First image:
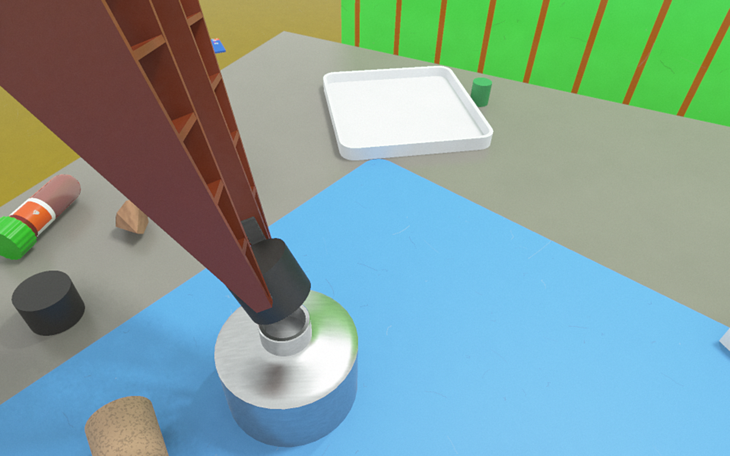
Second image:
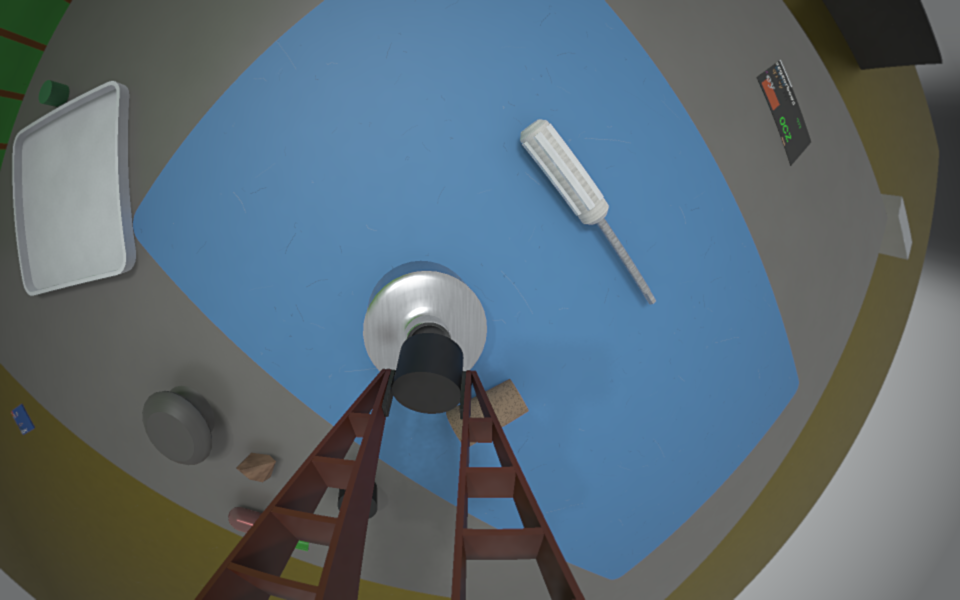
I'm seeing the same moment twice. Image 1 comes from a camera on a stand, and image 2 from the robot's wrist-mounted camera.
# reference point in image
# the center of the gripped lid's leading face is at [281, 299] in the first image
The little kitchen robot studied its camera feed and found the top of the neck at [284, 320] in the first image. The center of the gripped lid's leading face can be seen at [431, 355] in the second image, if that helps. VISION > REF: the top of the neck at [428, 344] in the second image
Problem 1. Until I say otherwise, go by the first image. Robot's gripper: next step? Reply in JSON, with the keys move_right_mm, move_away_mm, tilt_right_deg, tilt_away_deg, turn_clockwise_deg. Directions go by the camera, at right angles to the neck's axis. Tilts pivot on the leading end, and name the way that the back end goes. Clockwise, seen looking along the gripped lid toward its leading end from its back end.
{"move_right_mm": 0.0, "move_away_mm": 0.0, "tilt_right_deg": 23, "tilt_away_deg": -16, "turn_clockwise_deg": 0}
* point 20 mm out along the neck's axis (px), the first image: [279, 286]
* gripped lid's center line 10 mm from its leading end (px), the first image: [267, 280]
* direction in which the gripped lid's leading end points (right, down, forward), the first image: [0.42, 0.77, 0.48]
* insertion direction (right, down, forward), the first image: [-0.02, 0.74, 0.67]
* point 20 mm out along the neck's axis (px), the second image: [433, 362]
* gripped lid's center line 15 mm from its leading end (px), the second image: [427, 384]
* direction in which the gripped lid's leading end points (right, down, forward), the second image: [0.00, -0.63, 0.78]
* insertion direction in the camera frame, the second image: [-0.24, -0.24, 0.94]
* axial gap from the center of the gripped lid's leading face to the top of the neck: 12.5 mm
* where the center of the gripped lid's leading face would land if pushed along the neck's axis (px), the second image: [428, 344]
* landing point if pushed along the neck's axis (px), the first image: [284, 320]
